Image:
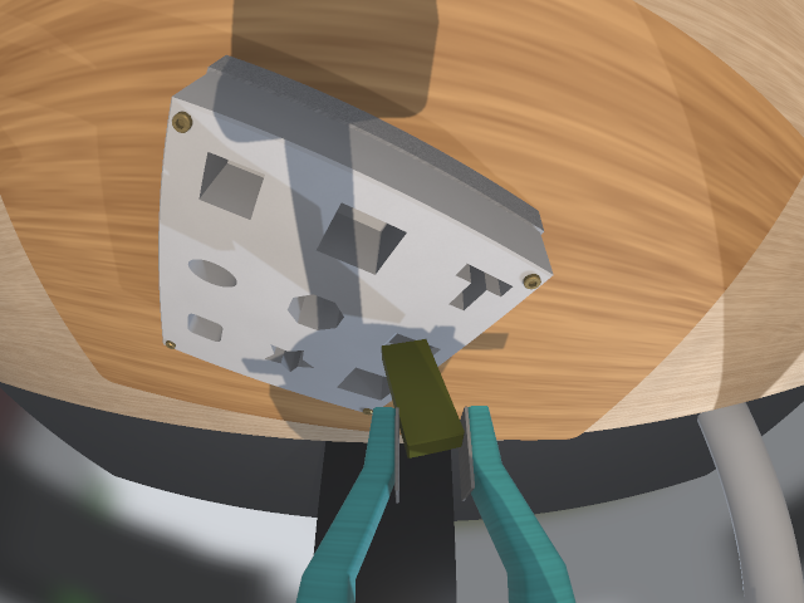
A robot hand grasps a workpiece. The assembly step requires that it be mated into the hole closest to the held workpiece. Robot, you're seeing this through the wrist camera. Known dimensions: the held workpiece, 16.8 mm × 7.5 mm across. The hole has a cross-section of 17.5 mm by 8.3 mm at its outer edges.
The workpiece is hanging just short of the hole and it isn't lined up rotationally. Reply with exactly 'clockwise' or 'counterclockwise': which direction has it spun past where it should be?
counterclockwise

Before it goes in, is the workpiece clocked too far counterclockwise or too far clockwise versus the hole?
counterclockwise

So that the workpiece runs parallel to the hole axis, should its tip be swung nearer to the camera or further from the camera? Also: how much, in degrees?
nearer, 16°

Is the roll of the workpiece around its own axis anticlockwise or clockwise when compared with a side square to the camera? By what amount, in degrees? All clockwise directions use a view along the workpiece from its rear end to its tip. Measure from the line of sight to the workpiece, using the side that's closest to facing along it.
clockwise, 12°

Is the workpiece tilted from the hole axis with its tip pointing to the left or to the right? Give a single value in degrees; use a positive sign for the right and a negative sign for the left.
-15

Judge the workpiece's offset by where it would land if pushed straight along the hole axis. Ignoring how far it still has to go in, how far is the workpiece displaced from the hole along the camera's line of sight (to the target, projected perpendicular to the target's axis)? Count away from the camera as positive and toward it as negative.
-13.4 mm
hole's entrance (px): (411, 348)
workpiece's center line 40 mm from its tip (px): (432, 435)
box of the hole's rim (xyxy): [387, 336, 434, 358]
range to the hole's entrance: 15.3 cm
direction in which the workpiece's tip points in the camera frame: [-0.21, -0.55, 0.81]
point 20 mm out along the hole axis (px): (409, 391)
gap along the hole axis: 9.3 mm
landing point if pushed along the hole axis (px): (405, 328)
